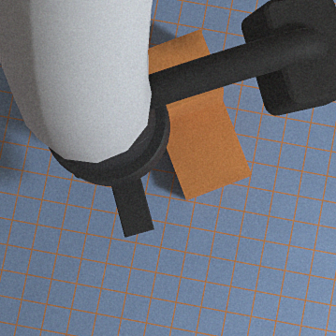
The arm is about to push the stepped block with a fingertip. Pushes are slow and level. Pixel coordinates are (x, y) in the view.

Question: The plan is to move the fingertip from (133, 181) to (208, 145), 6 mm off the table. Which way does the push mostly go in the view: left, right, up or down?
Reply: right

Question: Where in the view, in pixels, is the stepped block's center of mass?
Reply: (186, 102)

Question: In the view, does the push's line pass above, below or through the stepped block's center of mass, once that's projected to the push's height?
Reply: Below it

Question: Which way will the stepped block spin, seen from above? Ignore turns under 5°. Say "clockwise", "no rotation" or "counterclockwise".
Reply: counterclockwise
